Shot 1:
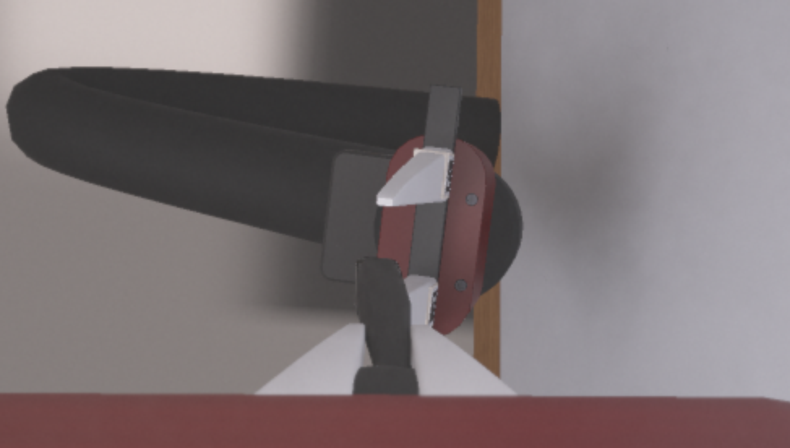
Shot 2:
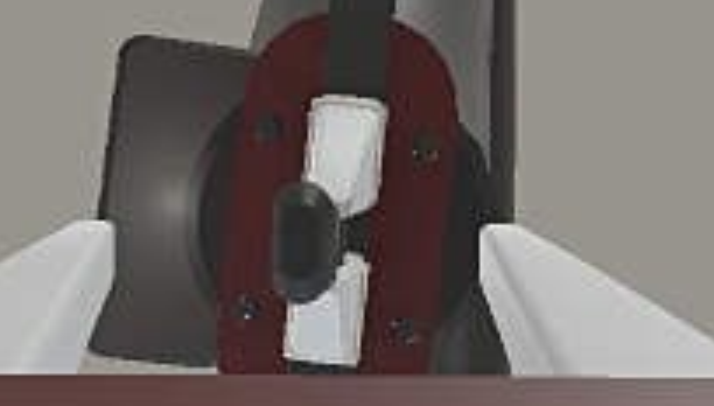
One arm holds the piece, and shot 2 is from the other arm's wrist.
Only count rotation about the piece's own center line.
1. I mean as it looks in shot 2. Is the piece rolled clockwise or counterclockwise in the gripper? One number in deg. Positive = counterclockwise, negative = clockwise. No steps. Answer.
+5
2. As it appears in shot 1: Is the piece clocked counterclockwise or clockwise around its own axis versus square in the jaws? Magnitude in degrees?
Clockwise, 5°
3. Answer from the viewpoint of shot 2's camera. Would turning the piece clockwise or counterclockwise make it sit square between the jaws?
Clockwise
